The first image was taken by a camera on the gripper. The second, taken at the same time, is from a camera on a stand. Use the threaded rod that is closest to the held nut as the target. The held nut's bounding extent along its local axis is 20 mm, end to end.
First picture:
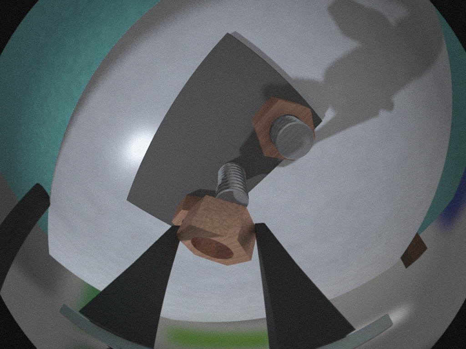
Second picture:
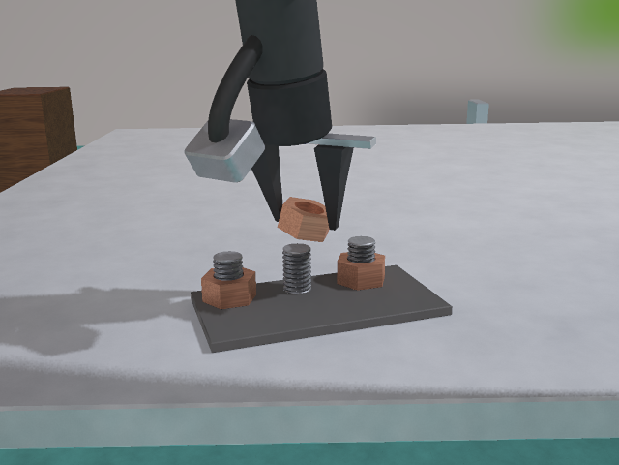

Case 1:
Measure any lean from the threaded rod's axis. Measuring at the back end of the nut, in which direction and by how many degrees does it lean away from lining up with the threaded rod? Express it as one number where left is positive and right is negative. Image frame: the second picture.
-15°
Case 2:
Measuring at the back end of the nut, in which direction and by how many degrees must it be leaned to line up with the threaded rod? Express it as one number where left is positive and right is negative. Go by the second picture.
+15°
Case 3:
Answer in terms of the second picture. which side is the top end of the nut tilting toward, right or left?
right
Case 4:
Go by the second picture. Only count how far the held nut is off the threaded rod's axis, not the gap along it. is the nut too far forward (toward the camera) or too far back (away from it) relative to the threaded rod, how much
too far forward, 2.6 mm
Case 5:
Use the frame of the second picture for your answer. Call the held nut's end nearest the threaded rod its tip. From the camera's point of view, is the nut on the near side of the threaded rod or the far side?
The near side.
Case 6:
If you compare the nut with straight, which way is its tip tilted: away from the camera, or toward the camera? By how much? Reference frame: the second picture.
Away from the camera, 4 degrees
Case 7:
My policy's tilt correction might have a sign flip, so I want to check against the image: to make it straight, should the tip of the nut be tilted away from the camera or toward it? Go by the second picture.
The tip should be tilted toward the camera.
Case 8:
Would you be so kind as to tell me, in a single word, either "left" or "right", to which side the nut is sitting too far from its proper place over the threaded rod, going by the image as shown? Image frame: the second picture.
right
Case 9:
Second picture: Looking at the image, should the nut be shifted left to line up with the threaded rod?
Yes
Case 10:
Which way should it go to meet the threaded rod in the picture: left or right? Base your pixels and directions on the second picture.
Left
